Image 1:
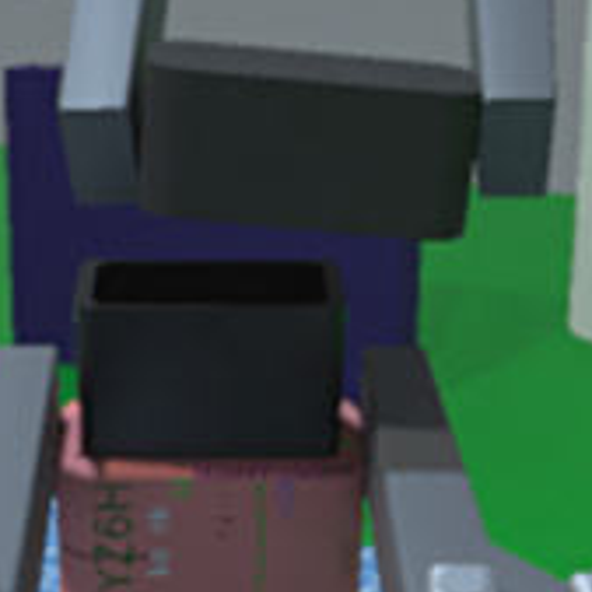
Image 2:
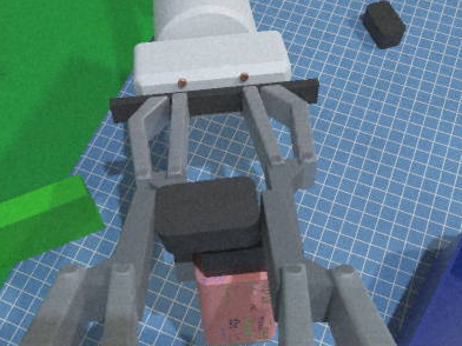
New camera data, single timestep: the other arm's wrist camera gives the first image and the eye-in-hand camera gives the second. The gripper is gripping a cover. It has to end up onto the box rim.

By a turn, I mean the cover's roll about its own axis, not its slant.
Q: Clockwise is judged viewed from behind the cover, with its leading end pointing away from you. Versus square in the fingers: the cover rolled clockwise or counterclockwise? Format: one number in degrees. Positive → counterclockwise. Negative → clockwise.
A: +4

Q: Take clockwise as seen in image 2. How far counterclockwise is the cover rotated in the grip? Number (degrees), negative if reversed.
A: +4

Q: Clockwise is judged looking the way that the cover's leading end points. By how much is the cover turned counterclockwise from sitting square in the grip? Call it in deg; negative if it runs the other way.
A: +4
